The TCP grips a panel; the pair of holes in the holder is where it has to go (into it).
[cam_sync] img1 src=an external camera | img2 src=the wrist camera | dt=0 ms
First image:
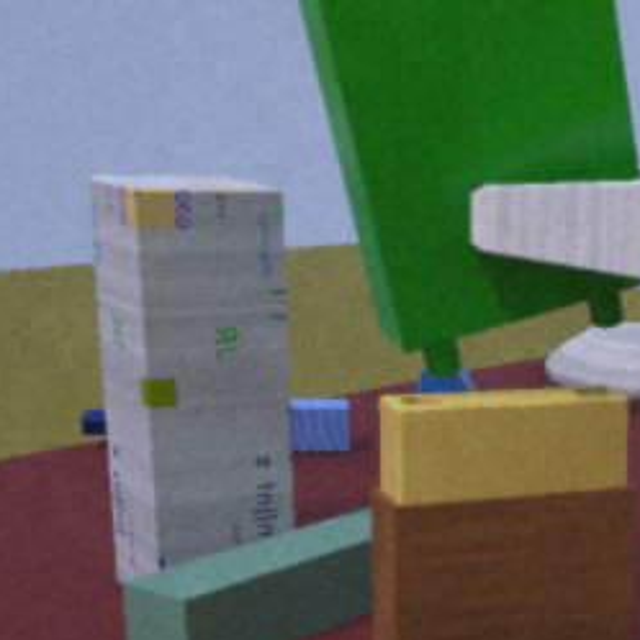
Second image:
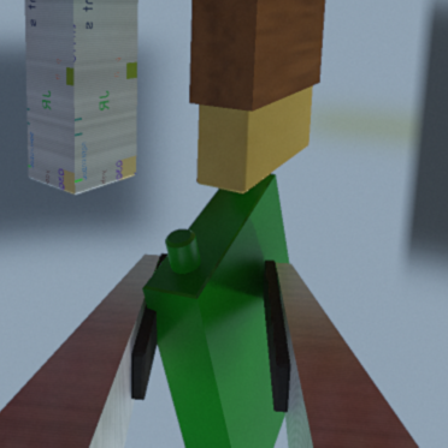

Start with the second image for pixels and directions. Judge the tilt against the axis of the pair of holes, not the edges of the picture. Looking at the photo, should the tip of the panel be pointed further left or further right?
It should be pointed further right.
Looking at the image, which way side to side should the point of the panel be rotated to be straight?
Right
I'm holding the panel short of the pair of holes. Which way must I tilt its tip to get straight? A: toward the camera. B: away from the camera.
B
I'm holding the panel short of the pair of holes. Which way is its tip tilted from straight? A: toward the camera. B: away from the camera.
A
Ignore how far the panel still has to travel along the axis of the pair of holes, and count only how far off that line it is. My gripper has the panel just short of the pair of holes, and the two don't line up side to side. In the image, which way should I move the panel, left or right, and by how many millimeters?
Right, 9.3 mm
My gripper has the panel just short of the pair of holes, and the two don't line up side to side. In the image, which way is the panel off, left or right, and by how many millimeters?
Left, 9.3 mm
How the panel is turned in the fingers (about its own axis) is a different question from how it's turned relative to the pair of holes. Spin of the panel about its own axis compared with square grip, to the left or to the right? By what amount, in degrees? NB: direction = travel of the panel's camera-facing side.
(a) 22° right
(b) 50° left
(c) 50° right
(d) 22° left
d
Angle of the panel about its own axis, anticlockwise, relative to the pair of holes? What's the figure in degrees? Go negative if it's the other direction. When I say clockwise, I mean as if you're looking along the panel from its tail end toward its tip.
-1
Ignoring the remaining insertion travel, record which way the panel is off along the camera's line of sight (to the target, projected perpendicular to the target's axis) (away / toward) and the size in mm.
Toward, 3.0 mm
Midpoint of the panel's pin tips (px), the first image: (529, 347)
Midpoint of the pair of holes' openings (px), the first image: (508, 396)
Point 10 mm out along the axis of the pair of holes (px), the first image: (508, 331)
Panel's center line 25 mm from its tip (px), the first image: (498, 193)
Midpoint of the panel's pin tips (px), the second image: (211, 194)
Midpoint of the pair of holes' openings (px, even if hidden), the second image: (259, 162)
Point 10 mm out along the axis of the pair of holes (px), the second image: (257, 209)
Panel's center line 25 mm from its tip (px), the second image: (231, 294)
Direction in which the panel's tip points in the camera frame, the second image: [-0.19, -0.92, -0.33]
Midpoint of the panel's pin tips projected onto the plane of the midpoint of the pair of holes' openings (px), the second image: (212, 164)
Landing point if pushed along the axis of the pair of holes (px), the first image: (528, 384)
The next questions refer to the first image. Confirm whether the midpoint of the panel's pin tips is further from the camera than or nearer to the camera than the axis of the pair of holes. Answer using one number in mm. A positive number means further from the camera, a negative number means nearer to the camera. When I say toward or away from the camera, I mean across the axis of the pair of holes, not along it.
9.3
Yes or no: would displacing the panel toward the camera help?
Yes
